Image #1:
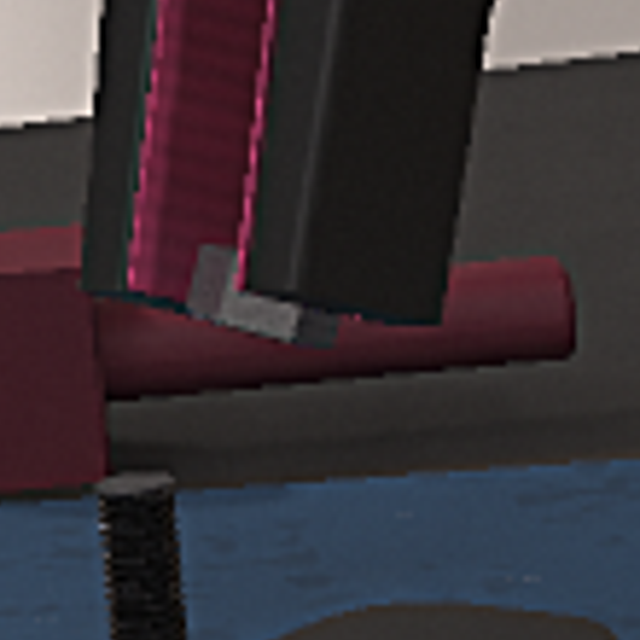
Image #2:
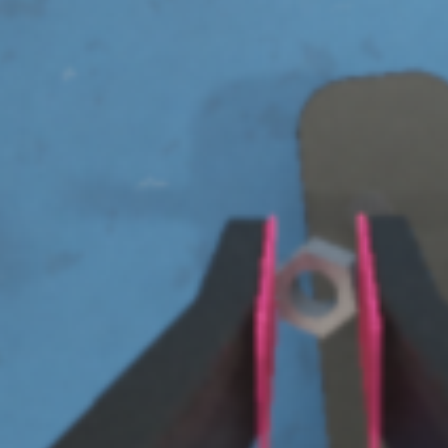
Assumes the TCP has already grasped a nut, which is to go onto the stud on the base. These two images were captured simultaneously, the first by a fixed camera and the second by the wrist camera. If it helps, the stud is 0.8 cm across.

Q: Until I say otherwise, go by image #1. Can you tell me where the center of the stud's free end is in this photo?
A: (134, 482)
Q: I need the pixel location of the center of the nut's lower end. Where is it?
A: (258, 330)
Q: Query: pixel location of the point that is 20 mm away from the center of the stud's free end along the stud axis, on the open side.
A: (115, 280)
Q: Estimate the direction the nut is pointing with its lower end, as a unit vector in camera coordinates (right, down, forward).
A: [-0.25, 0.97, 0.08]
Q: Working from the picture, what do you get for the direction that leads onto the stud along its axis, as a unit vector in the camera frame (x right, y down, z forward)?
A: [0.10, 0.98, 0.20]
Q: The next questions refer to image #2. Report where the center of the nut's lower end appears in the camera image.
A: (322, 279)
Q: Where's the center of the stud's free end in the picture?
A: (369, 213)
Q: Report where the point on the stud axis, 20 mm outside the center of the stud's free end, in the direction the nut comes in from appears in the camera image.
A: (366, 210)
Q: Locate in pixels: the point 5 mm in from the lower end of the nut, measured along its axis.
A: (316, 290)
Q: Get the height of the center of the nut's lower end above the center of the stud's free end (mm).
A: 13 mm
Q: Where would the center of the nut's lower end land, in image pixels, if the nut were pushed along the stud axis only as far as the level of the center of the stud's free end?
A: (327, 276)
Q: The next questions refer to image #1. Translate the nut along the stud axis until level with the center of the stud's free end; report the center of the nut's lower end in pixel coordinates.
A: (270, 464)
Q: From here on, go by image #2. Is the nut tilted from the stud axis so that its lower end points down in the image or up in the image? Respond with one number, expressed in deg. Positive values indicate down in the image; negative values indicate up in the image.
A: -19
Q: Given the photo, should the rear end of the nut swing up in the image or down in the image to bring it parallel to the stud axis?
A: Up
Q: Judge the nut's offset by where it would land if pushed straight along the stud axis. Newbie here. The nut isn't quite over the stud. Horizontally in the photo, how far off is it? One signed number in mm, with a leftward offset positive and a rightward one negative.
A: +8 mm
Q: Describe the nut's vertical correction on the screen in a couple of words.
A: Move it up
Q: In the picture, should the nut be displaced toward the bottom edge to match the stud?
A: No
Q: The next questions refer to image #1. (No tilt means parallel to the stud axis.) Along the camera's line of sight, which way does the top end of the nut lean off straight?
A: Away from the camera
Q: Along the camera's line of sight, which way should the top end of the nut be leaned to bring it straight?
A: Toward the camera
